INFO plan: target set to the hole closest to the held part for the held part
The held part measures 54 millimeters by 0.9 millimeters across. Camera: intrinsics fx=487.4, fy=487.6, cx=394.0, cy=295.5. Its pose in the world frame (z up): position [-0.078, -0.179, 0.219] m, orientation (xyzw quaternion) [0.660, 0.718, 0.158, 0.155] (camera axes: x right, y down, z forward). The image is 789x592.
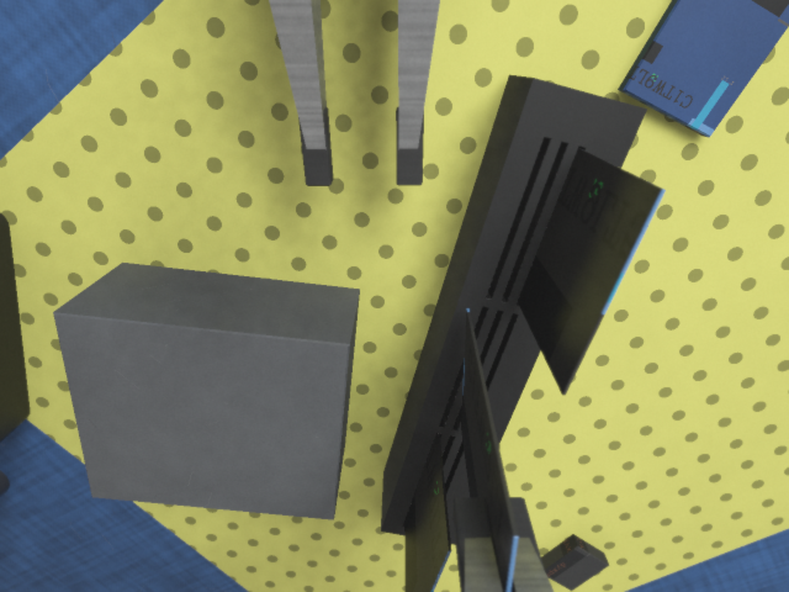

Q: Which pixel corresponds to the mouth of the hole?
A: (462, 371)

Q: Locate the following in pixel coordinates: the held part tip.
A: (464, 371)

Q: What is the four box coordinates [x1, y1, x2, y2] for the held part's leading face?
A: [461, 311, 468, 424]

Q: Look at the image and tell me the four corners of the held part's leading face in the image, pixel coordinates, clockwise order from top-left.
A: (466, 311), (468, 311), (463, 424), (461, 424)

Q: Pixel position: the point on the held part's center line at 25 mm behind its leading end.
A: (472, 419)

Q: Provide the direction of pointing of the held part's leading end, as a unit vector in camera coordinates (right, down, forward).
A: [0.03, -0.48, 0.88]

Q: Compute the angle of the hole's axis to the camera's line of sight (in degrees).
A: 35

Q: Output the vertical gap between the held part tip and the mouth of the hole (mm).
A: 2.7

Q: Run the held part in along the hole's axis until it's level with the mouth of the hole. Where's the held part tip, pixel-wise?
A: (463, 367)

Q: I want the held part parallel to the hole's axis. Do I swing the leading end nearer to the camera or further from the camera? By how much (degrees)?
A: 3° further

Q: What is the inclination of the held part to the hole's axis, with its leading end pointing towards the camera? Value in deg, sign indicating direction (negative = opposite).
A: 3

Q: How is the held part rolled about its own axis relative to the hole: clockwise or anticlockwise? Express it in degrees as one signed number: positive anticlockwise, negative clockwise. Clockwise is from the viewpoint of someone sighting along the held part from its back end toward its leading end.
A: 15

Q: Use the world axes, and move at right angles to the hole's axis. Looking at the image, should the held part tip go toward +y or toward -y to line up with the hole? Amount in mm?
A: 0.4 mm -y

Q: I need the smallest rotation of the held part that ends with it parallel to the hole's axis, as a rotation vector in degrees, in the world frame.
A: [-1, -3, 0]

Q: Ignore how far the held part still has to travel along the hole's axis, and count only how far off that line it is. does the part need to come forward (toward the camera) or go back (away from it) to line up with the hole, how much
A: back, 1.5 mm

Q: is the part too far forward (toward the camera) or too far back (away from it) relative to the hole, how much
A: too far forward, 1.5 mm

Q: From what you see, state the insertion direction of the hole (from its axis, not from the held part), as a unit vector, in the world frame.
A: [0.00, 0.00, -1.00]

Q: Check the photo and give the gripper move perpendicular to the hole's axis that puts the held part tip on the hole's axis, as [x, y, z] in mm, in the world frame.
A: [1.7, -0.4, 0.0]

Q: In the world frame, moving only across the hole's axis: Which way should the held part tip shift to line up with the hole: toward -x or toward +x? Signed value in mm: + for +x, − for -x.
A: 1.7
